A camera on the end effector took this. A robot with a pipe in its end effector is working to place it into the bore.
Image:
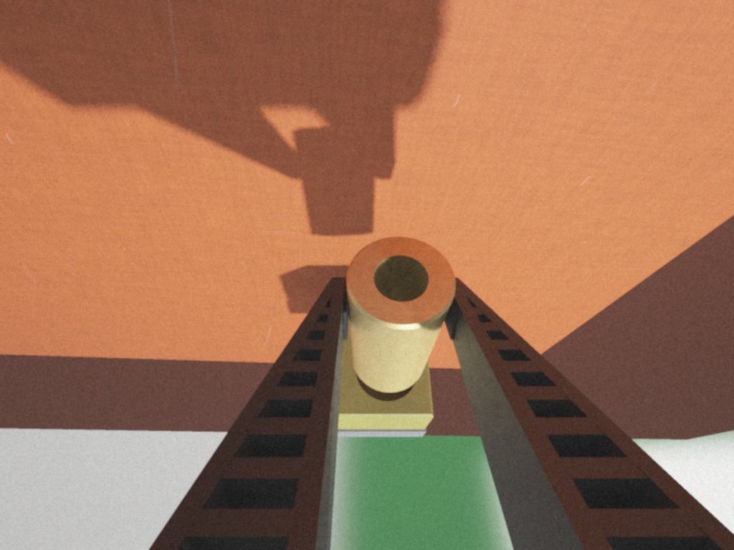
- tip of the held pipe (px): (388, 355)
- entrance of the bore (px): (386, 369)
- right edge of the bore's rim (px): (417, 375)
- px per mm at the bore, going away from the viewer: 2.0
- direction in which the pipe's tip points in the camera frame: [0.00, 0.54, 0.84]
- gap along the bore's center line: 35 mm
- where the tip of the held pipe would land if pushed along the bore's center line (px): (384, 381)
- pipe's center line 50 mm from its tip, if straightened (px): (398, 293)
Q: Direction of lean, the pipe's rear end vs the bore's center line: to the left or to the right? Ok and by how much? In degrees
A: 0 deg
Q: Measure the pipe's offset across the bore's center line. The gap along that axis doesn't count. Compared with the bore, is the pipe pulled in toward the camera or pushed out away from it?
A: Pulled in
